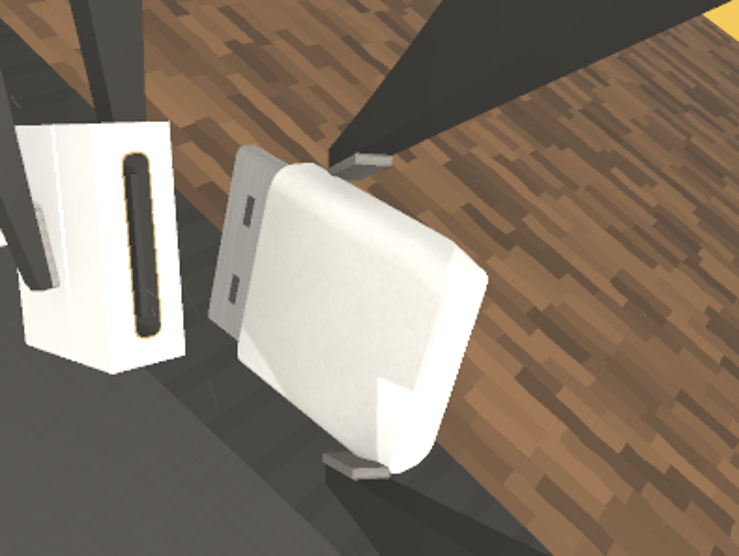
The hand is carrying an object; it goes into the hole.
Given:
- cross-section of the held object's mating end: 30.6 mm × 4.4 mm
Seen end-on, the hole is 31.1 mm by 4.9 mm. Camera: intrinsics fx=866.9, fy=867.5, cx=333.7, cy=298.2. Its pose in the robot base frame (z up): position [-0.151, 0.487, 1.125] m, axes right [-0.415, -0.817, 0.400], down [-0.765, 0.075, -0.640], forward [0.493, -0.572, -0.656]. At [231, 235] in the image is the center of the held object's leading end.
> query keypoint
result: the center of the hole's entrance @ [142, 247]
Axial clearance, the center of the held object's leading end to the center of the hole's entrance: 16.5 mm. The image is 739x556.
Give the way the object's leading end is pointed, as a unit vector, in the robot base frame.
[0.92, 0.19, -0.35]
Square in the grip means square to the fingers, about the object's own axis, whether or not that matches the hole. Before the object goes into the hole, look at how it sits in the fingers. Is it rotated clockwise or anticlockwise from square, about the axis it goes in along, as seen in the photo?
It's rotated anticlockwise from square.
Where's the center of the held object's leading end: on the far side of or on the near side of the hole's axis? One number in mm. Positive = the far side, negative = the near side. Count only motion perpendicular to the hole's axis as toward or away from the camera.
5.4
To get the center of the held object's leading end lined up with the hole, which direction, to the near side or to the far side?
Near side
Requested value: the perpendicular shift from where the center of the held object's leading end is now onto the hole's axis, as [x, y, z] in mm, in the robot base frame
[-2.8, 5.8, -1.5]
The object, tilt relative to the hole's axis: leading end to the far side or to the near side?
Near side
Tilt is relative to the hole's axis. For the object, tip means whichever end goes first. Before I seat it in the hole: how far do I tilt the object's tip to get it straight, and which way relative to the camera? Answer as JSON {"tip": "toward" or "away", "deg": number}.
{"tip": "away", "deg": 5}
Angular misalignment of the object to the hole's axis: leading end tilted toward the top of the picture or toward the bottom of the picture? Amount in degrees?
20° up
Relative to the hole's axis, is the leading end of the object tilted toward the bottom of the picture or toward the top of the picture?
Up
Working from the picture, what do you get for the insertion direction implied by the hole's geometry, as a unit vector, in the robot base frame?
[0.73, 0.18, -0.66]
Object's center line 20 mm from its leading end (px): [314, 292]
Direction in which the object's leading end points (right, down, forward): [-0.68, -0.46, 0.57]
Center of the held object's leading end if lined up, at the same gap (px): [201, 256]
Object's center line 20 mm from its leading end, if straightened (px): [319, 245]
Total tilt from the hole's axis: 21°
